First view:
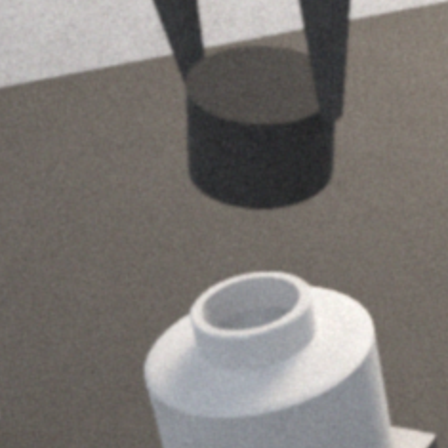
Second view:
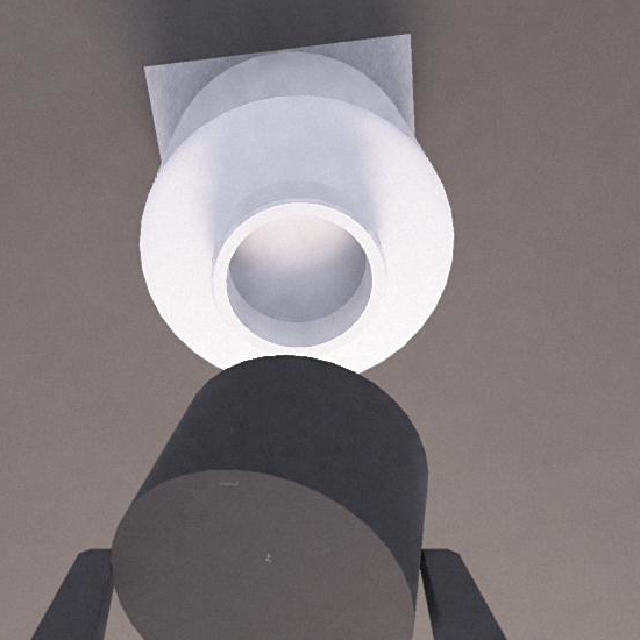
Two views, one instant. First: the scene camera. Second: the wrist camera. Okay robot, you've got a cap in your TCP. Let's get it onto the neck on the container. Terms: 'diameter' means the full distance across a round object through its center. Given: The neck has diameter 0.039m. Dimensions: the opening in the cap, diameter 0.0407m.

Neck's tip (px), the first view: (250, 302)
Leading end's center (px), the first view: (261, 167)
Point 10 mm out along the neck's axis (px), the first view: (244, 276)
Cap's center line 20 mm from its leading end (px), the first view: (261, 115)
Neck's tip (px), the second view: (299, 283)
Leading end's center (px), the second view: (300, 464)
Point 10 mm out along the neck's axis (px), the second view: (300, 304)
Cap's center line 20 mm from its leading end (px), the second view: (274, 541)
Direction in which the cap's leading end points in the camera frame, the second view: [0.24, -0.41, 0.88]
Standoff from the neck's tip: 41.8 mm
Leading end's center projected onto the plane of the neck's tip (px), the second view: (293, 347)
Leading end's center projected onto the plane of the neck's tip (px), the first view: (283, 278)
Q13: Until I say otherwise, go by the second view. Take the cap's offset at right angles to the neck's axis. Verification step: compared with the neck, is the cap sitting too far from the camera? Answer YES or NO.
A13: YES
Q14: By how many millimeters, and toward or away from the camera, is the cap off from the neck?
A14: 15.9 mm away from the camera.
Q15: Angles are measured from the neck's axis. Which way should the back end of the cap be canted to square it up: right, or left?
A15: It should be canted right.
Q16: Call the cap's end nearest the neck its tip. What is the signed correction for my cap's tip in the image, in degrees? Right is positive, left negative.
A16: -14°
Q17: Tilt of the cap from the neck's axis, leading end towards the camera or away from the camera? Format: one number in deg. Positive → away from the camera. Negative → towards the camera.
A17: 1
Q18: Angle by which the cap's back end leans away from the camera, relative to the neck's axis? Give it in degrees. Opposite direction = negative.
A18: -1
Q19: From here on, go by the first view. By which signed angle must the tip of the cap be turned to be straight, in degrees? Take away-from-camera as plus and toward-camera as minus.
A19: -10°
